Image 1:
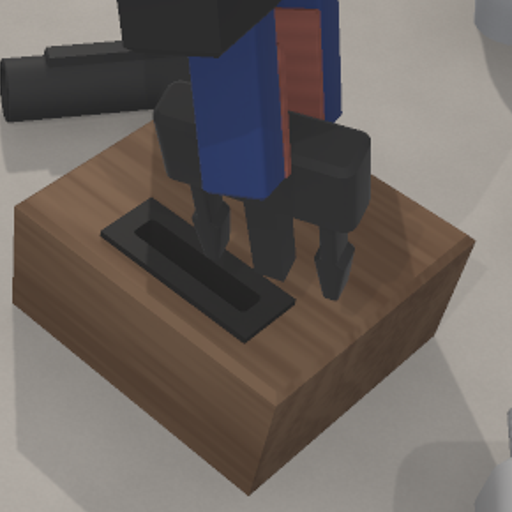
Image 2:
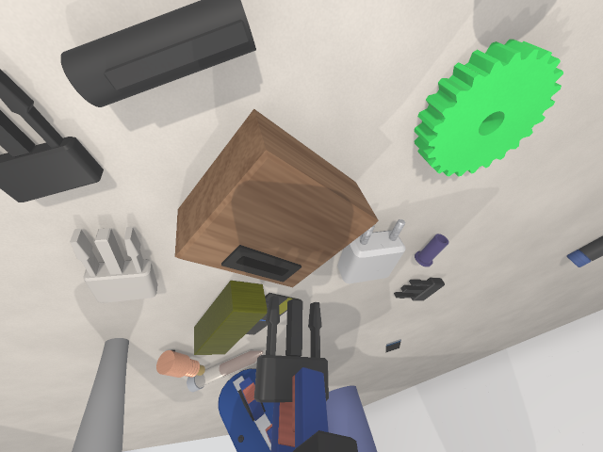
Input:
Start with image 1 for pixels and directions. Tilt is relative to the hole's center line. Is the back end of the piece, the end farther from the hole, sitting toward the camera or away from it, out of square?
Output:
Toward the camera
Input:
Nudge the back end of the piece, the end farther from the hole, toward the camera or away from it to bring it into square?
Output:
Away from it
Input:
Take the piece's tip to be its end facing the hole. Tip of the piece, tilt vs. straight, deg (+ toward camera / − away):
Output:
-16.5°
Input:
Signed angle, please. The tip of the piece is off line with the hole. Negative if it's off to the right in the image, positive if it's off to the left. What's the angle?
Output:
-11.5°
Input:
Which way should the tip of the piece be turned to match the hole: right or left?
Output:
Left
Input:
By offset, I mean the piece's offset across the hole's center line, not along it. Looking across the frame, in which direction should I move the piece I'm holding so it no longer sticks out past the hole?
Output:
To the left.
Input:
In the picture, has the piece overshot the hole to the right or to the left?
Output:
It has overshot to the right.
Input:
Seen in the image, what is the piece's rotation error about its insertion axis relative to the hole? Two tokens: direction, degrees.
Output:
anticlockwise 16.2
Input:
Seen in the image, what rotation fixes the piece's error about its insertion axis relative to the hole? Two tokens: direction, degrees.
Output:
clockwise 16.2
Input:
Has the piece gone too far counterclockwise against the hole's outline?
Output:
Yes
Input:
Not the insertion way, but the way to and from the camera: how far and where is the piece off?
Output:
9.5 mm too close to the camera
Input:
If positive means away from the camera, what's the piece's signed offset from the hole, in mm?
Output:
-9.5 mm
